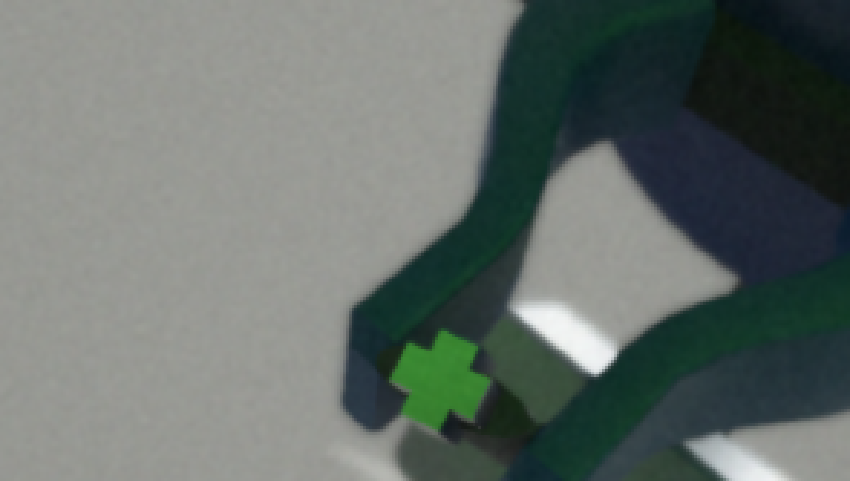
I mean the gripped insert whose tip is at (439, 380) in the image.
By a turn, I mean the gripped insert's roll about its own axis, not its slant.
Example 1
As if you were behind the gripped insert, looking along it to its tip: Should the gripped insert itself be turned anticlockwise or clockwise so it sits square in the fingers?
anticlockwise
